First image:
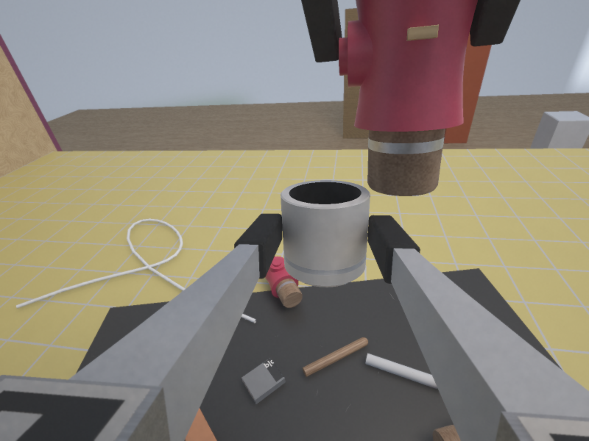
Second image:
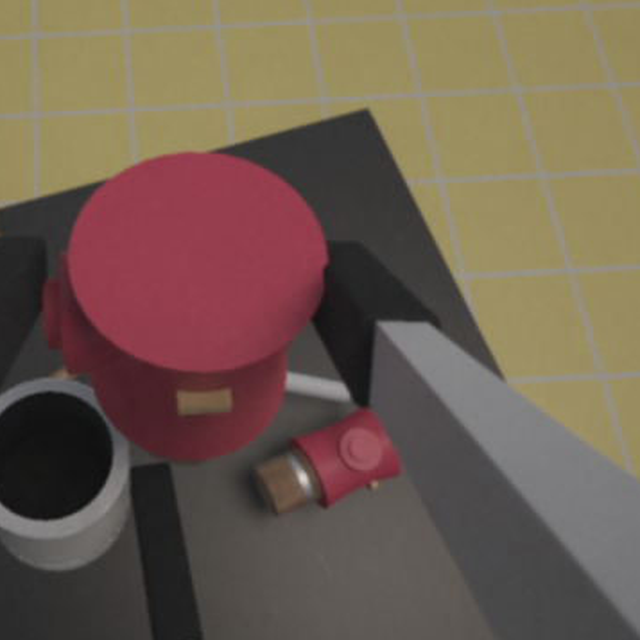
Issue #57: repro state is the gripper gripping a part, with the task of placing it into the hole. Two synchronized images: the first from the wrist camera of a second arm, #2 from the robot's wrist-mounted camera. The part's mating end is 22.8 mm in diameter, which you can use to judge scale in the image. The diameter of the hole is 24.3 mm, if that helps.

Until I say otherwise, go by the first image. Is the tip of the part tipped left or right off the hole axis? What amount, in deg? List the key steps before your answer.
Tip at (401, 185)
50 mm back along its center line: (414, 12)
If it were straight, that would be at (419, 13)
The difference has a component of 6.1 px left
At about 3.83 px/mm, that's 6.1 / 3.83 = 1.6 mm
Its tail end leans asin(1.6 / 50) = 2° that way, so its tip points right
=> right, 2°
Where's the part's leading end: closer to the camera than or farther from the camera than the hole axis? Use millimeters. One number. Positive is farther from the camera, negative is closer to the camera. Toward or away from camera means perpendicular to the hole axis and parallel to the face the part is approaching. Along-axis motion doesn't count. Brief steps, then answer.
The first image: tip at (401, 185), hole at (324, 191)
The second image: tip at (183, 407), hole at (47, 453)
Let g be the gap along the axis, d the offset away from the first image's camera, and s the offset to the right in the first image
s ≈ 25.3 mm
In the first image it looks 2.2 mm out along the axis: 0.95 g + 0.31 d - 0.04 s = 2.2
In the second image it looks 0.4 mm out along the axis: 0.33 g + 0.9 d - 0.29 s = 0.4
Solving: g = 0.7 mm, d = 8.4 mm
=> 8.4
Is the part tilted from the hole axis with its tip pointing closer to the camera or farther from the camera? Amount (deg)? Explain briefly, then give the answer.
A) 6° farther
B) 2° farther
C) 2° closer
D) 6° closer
Tip at (401, 185)
50 mm back along its center line: (414, 12)
If it were straight, that would be at (419, 13)
The difference has a component of 1.5 px closer to the camera
At about 0.91 px/mm, that's 1.5 / 0.91 = 1.6 mm
Its tail end leans asin(1.6 / 50) = 2° that way, so its tip points farther from the camera
=> B
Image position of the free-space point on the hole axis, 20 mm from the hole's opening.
(325, 130)
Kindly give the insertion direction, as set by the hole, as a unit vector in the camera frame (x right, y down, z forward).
[0.03, 0.92, 0.39]
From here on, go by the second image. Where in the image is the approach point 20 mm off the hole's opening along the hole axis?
(36, 411)
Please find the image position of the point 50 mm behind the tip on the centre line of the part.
(194, 273)
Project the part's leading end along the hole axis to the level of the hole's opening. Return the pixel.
(183, 408)
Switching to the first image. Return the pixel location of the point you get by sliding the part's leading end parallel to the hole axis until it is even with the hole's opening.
(401, 187)
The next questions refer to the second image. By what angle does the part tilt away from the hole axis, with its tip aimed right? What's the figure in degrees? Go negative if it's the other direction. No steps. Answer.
2
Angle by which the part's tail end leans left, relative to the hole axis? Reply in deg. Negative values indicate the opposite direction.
2
